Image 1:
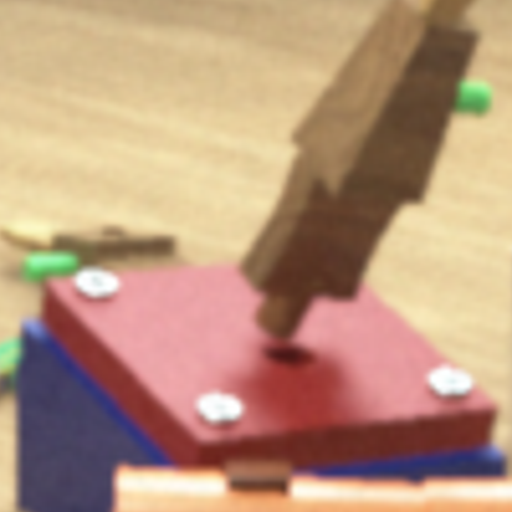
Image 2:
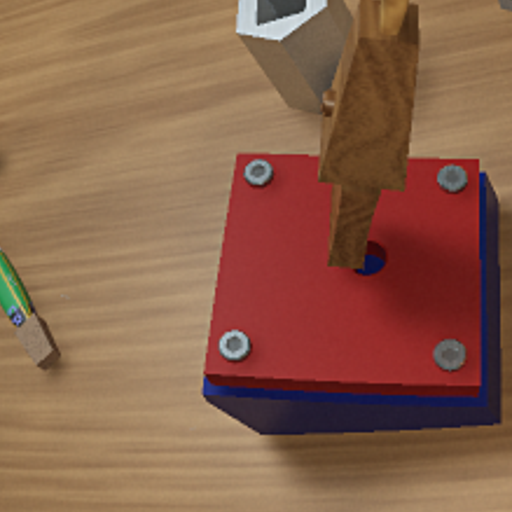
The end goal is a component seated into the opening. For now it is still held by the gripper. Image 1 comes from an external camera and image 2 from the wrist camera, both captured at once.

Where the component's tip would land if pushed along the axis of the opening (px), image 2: (342, 257)
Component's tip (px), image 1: (274, 326)
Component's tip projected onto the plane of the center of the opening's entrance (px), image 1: (272, 338)
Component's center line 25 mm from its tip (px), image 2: (359, 163)
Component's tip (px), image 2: (341, 253)
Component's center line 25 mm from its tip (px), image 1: (346, 188)
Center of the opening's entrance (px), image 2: (367, 256)

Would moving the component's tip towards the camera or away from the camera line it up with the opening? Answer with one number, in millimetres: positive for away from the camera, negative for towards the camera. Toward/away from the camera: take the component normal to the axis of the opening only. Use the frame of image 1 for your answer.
-3.8

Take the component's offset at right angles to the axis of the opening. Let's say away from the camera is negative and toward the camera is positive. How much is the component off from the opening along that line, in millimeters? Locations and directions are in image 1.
-3.8 mm
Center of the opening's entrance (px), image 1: (290, 352)

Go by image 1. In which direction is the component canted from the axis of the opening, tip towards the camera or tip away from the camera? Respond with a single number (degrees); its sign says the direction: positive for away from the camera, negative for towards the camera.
+2.5

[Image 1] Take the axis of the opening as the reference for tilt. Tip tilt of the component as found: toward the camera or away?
As found, the tip is tilted 2.5° away from the camera.
